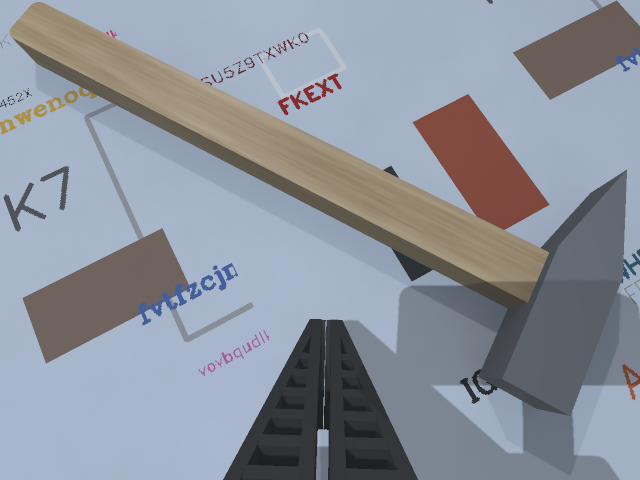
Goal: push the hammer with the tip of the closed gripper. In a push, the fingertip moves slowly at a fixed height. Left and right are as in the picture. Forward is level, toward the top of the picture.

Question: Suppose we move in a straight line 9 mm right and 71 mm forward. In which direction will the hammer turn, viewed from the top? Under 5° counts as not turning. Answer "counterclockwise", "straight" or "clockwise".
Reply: clockwise

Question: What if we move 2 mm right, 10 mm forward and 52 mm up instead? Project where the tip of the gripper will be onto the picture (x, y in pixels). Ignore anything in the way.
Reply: (334, 275)

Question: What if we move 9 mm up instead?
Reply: (325, 334)

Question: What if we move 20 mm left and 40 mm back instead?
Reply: (257, 473)
